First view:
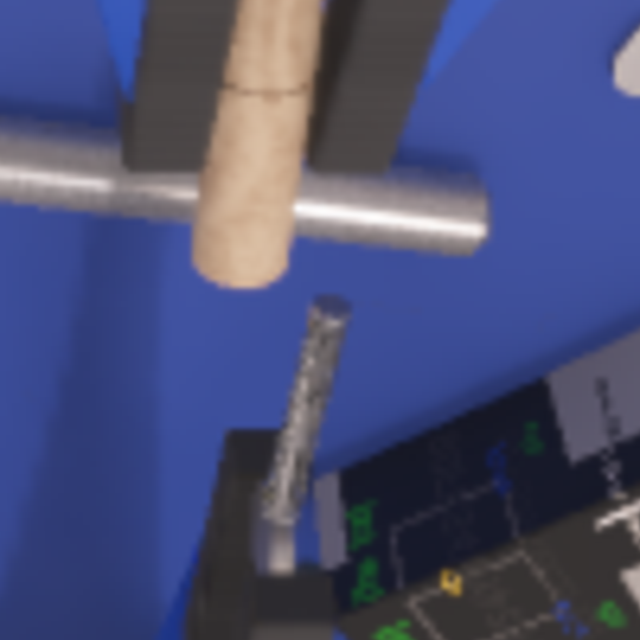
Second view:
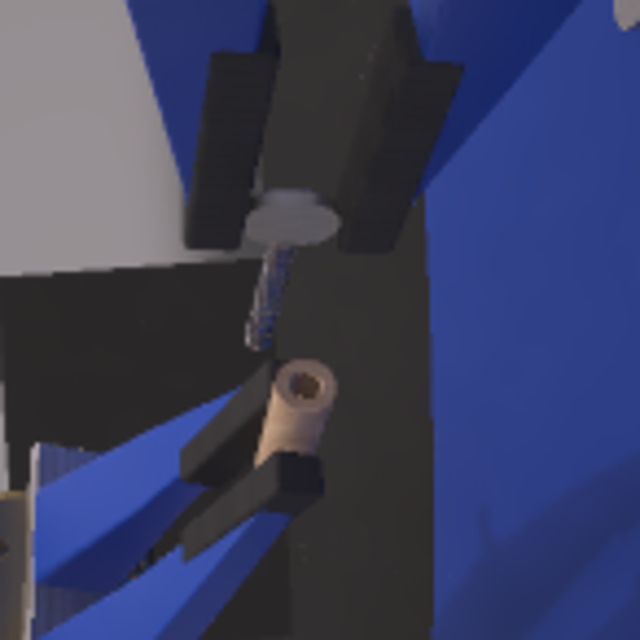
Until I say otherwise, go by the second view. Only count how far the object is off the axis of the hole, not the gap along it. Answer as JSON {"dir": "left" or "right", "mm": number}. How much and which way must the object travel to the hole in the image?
{"dir": "right", "mm": 9}

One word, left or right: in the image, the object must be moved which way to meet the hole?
right

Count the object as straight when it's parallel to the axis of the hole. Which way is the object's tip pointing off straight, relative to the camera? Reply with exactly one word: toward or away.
away

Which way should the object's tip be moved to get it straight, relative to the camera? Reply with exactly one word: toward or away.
toward

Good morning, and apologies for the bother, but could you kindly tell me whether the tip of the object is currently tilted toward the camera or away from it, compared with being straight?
Away

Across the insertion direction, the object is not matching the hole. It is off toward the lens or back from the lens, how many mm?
Back from the lens, 6 mm.

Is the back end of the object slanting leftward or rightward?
It slants rightward.
